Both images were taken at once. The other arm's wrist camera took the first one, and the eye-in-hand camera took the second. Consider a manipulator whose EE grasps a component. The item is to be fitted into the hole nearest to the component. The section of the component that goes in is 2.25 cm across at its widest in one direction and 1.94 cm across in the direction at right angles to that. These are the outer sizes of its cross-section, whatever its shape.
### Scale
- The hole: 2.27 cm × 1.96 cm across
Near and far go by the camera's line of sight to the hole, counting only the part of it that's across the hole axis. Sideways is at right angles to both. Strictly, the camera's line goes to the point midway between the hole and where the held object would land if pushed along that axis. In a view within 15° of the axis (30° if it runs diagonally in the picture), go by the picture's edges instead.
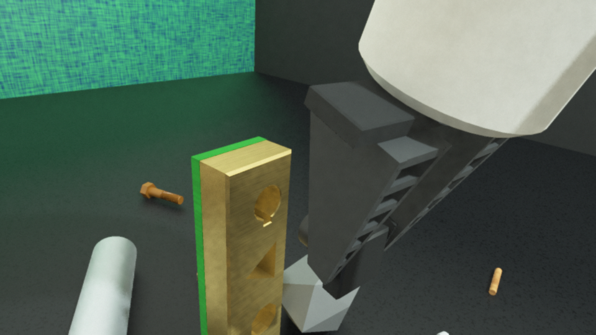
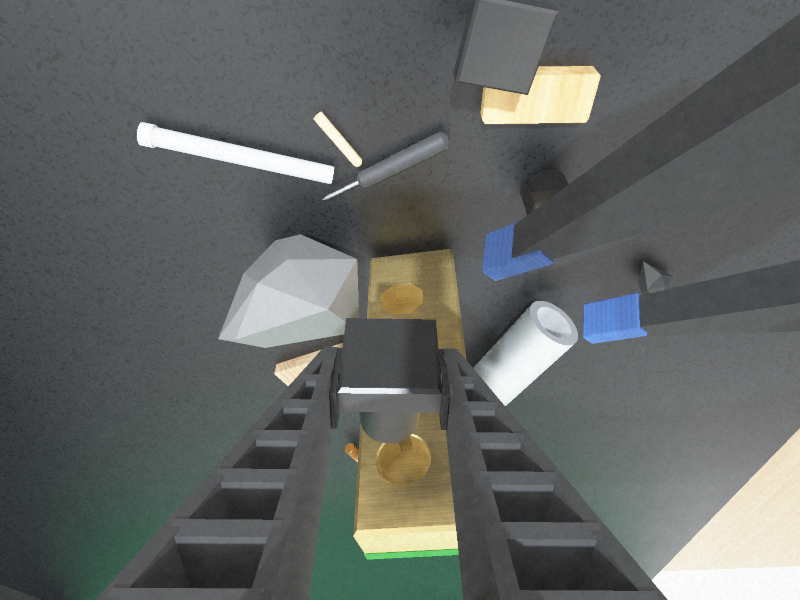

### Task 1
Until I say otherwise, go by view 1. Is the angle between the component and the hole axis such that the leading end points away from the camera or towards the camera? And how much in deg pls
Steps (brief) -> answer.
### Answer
Leading end at x=313, y=226
30 mm back along its center line: x=359, y=260
If it were straight, that would be at x=366, y=253
The difference has a component of 2.9 px towards the camera
At about 0.82 px/mm, that's 2.9 / 0.82 = 3.5 mm
Its rear end leans asin(3.5 / 30) = 7° that way, so its leading end points away from the camera
So: Away, 7°
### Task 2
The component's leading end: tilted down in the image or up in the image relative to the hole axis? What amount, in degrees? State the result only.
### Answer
Up, 8°
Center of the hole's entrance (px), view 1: x=268, y=203
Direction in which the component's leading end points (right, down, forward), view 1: [-0.63, -0.39, 0.67]
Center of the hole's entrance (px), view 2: x=403, y=458
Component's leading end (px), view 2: x=389, y=416
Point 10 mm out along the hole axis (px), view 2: x=399, y=445
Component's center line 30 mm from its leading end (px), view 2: x=390, y=358
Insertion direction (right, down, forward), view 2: [0.15, 0.69, 0.71]
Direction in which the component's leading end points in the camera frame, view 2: [-0.02, 0.72, 0.69]
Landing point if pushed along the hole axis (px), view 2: x=403, y=458
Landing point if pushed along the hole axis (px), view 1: x=268, y=203
